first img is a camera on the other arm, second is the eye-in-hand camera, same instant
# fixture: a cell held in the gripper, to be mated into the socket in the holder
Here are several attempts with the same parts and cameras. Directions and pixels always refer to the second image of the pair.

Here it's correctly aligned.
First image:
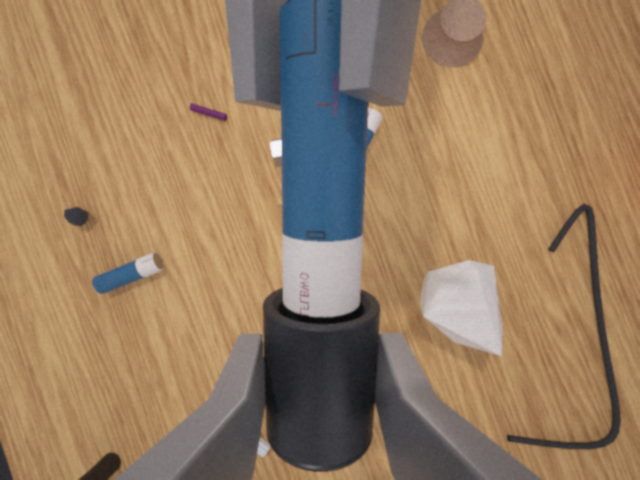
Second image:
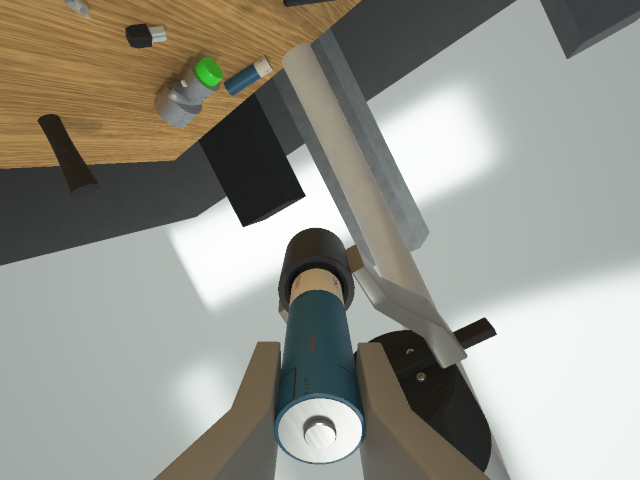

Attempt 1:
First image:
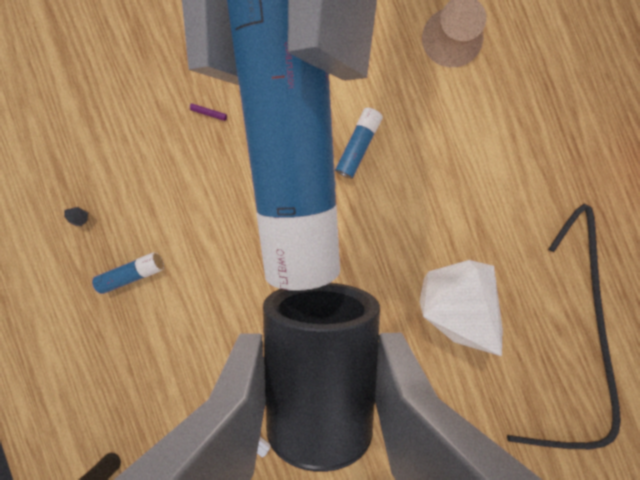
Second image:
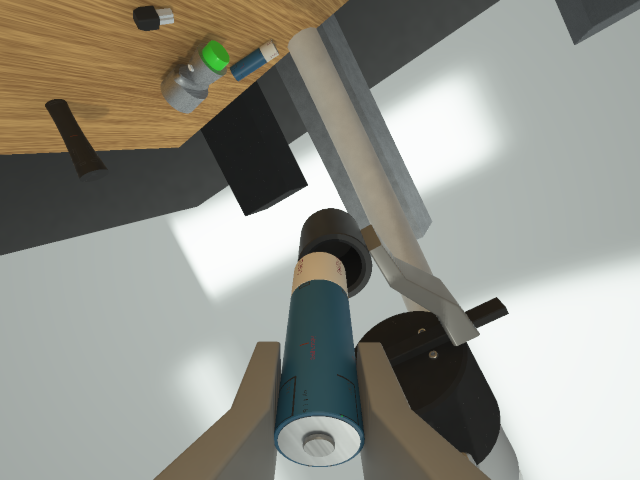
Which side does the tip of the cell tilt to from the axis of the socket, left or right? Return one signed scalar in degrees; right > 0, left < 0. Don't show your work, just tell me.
1.8
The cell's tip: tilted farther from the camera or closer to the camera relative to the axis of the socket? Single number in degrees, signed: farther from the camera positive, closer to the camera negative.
-7.8
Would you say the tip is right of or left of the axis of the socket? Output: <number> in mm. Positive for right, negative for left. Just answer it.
-6.5
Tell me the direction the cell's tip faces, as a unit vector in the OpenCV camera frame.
[0.02, -0.48, 0.88]

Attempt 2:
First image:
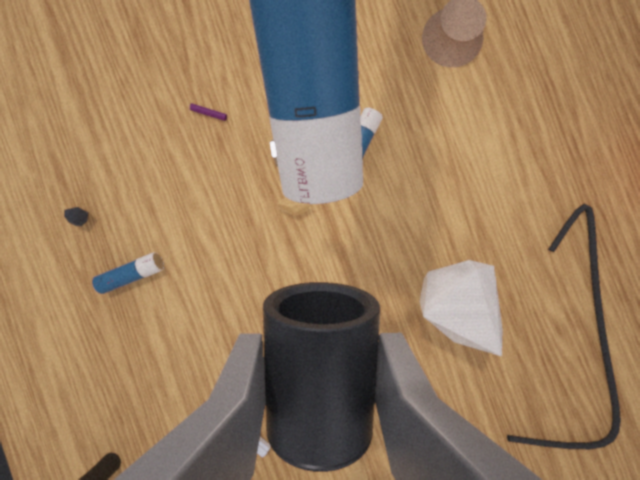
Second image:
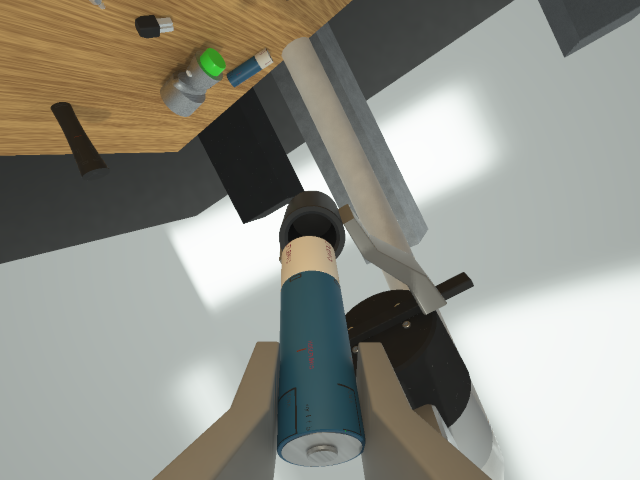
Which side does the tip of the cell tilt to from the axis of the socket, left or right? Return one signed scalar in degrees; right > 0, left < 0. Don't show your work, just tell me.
-3.5
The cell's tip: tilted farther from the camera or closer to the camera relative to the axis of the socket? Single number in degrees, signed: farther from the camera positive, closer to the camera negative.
-19.4
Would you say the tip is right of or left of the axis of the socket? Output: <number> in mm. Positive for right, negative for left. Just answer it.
-1.5
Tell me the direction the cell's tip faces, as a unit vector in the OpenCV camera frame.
[-0.06, -0.62, 0.78]
